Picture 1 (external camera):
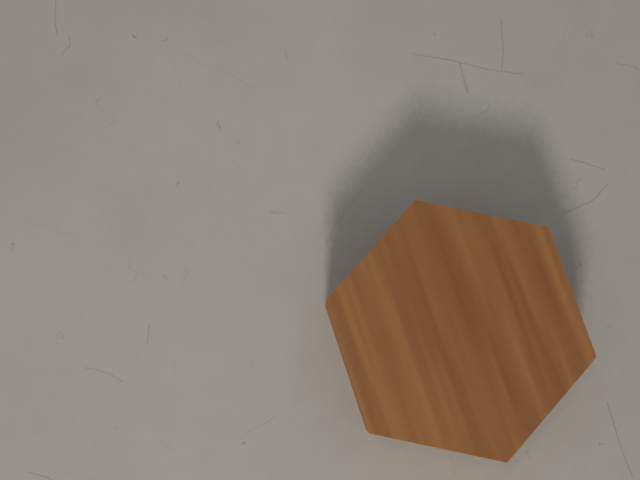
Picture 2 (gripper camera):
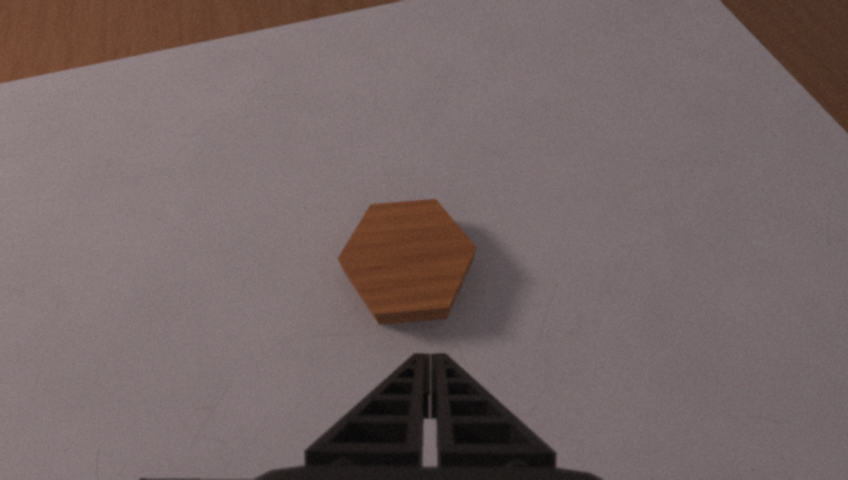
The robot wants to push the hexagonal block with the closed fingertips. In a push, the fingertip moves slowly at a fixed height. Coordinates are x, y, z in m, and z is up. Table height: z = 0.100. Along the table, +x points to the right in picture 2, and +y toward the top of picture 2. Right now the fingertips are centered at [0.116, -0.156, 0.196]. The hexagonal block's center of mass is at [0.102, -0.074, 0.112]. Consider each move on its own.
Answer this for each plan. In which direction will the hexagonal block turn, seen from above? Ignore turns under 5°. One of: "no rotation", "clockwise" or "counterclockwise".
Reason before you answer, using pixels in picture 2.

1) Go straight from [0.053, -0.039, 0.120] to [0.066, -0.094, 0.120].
Center of mass: [408, 260]
Path: [335, 207] to [348, 284]
Looking along the push, its line passes 0.039 m right of the center of mass.
Pushing on the right turns it counterclockwise.
Answer: counterclockwise

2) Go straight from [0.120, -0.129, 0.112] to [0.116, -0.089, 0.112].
Center of mass: [408, 260]
Path: [435, 344] to [429, 281]
Looking along the push, its line passes 0.013 m right of the center of mass.
Pushing on the right turns it counterclockwise.
Answer: counterclockwise

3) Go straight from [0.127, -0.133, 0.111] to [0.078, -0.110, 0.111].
Center of mass: [408, 260]
Path: [448, 351] to [367, 314]
Looking along the push, its line passes 0.043 m left of the center of mass.
Pushing on the left turns it clockwise.
Answer: clockwise

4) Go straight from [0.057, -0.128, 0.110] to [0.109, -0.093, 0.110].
Center of mass: [408, 260]
Path: [331, 343] to [417, 288]
Looking along the push, its line passes 0.019 m right of the center of mass.
Pushing on the right turns it counterclockwise.
Answer: counterclockwise

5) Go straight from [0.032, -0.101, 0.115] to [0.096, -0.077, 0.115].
Center of mass: [408, 260]
Path: [294, 298] to [397, 261]
The line of the push goes through the center of mass.
That leaves almost no lever to turn it.
Answer: no rotation

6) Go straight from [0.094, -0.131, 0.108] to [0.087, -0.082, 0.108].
Center of mass: [408, 260]
Path: [393, 348] to [384, 274]
Looking along the push, its line passes 0.017 m left of the center of mass.
Pushing on the left turns it clockwise.
Answer: clockwise

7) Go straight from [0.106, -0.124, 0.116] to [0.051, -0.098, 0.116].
Center of mass: [408, 260]
Path: [412, 333] to [324, 292]
Looking along the push, its line passes 0.043 m left of the center of mass.
Pushing on the left turns it clockwise.
Answer: clockwise

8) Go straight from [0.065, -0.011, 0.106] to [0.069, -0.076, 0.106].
Center of mass: [408, 260]
Path: [359, 184] to [357, 265]
Looking along the push, its line passes 0.034 m right of the center of mass.
Pushing on the right turns it counterclockwise.
Answer: counterclockwise
